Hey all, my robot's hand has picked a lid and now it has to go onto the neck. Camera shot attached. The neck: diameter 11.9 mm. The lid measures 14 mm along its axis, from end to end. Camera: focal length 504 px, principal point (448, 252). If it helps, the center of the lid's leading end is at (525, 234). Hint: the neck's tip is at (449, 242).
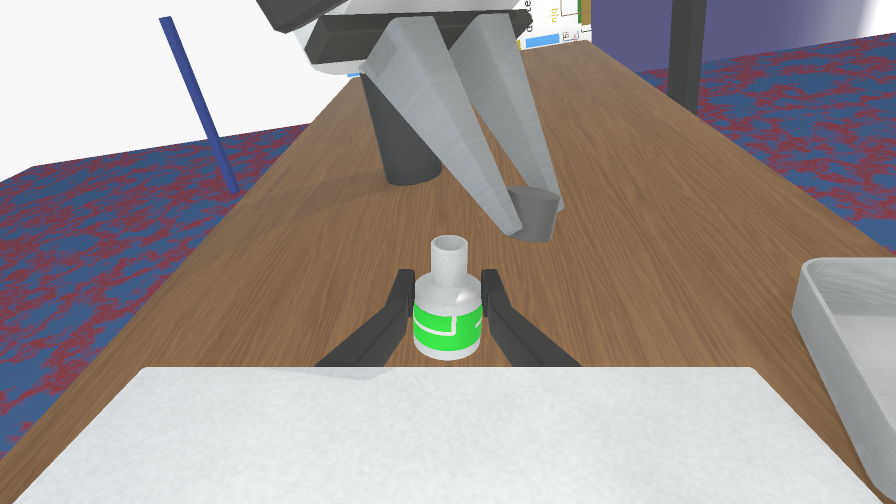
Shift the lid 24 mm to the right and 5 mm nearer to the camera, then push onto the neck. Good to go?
No. That move goes the wrong way. Swing the lid's rear end 6° to the left and 10° nearer to the camera, pivoting on its leading end. Move the lid 24 mm to the left and 5 mm nearer to the camera. Then slide it straight on.

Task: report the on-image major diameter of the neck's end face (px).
37 px

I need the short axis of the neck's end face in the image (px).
17 px

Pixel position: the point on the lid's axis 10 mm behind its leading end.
(531, 204)

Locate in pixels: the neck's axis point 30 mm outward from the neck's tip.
(452, 151)

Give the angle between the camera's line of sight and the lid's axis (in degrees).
75°

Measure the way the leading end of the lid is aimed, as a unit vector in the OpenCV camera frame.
[-0.15, 0.93, 0.32]

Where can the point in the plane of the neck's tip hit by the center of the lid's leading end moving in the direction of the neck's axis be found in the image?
(524, 240)
